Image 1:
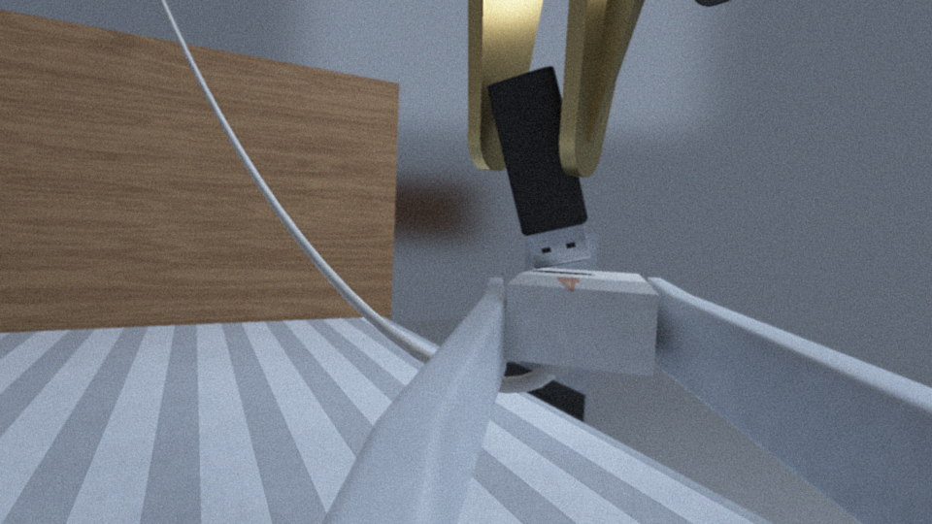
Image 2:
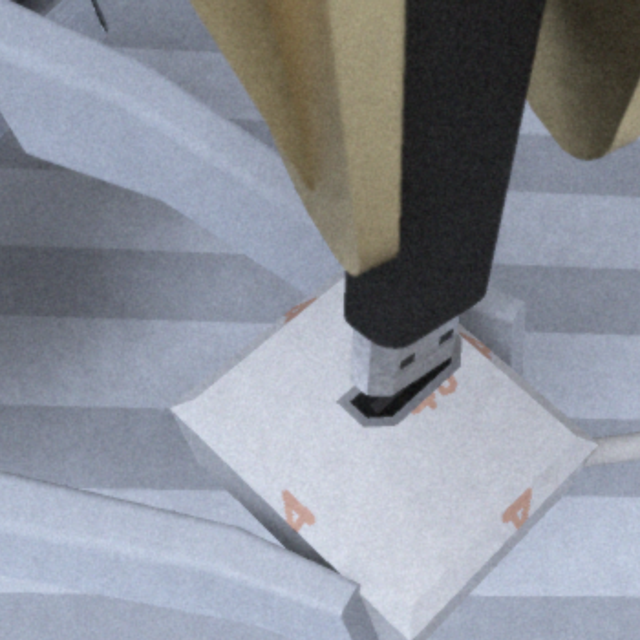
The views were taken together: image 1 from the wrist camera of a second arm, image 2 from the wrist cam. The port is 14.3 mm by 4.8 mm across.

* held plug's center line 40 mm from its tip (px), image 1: (526, 103)
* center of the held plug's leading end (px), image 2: (408, 365)
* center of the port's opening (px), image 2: (407, 376)
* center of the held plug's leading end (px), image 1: (563, 262)
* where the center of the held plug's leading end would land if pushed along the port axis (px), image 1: (562, 272)
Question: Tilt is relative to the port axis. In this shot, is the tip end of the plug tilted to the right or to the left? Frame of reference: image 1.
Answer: It's tilted to the right.
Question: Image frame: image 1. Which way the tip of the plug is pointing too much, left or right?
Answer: It points too much to the right.
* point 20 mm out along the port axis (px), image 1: (567, 193)
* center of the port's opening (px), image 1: (562, 272)
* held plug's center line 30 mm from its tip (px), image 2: (440, 116)
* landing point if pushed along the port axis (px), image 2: (407, 376)
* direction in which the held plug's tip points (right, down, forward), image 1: [0.25, 0.96, 0.15]
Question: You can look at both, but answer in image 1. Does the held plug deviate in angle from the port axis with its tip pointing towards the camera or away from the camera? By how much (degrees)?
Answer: away, 10 deg
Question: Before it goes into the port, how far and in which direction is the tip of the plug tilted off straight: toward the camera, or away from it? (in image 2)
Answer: 19° toward the camera
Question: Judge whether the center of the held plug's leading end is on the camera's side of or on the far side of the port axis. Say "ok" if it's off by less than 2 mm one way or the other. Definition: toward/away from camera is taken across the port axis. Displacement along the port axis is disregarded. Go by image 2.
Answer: ok
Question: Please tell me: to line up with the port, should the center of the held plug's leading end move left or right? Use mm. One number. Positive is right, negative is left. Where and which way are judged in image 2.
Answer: 0.0
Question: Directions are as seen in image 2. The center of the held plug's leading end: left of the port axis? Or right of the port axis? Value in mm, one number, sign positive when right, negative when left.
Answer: 0.0
